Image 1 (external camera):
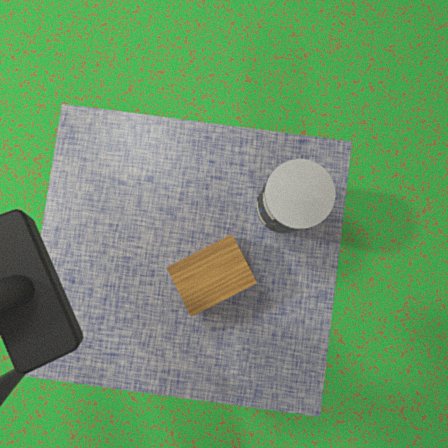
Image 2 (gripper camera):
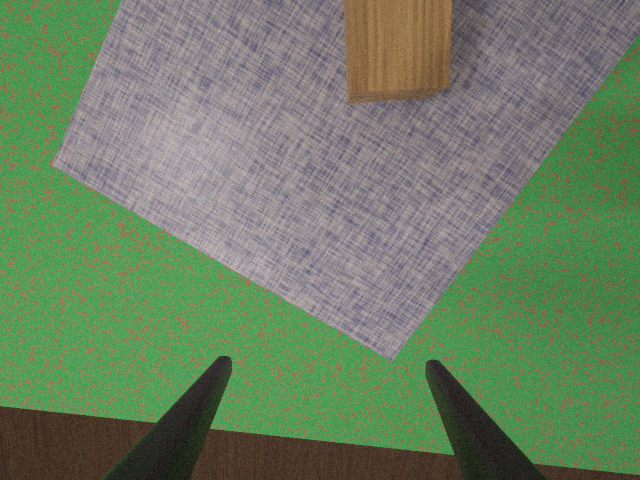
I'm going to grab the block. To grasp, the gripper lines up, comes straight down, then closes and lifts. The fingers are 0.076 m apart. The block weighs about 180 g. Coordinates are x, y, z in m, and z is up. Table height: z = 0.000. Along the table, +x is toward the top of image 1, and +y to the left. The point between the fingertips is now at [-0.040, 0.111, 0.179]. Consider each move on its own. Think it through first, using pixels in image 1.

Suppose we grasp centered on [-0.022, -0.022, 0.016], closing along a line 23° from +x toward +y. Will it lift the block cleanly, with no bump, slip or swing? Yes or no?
Open fingertips: [179, 250] and [204, 309]
Their height above the table: 0.016 m
Way in: clear.
The fingers overlap it by 0.051 m from their tips.
Width at the pads: 0.058 m
Once gripped, the pads press on it head-on.
Weight: about 180 g
Center of mass: [212, 273], 0.026 m horizontally from the middle of where it's gripped
The pads can hold that.
Answer: Yes

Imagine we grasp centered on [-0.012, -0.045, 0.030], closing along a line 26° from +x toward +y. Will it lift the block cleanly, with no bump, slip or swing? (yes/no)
Open fingertips: [197, 242] and [226, 302]
Their height above the table: 0.030 m
Way in: clear.
The fingers overlap it by 0.036 m from their tips.
Width at the pads: 0.058 m
Once gripped, the pads press on it head-on.
Weight: about 180 g
Center of mass: [212, 273], 0.003 m horizontally from the middle of where it's gripped
The pads can hold that.
Answer: yes

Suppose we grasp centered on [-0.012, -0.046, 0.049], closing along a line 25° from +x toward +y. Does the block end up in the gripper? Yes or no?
Open fingertips: [196, 242] and [226, 304]
Their height above the table: 0.049 m
Way in: clear.
The fingers overlap it by 0.017 m from their tips.
Width at the pads: 0.058 m
Once gripped, the pads press on it head-on.
Weight: about 180 g
Center of mass: [212, 273], 0.002 m horizontally from the middle of where it's gripped
The pads can hold that.
Answer: Yes

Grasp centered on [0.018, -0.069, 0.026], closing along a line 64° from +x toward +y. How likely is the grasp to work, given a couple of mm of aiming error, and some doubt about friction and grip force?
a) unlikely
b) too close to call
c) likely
Open fingertips: [202, 232] and [261, 260]
Their height above the table: 0.026 m
Way in: clear.
The fingers overlap it by 0.040 m from their tips.
They meet a corner or a slope.
That's too steep for friction to hold.
Answer: a
